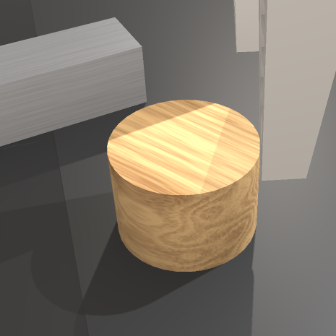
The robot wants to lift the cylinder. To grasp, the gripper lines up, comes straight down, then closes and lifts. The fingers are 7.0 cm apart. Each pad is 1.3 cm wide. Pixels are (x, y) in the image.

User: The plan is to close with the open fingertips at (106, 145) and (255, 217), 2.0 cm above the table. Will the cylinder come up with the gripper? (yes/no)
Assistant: yes
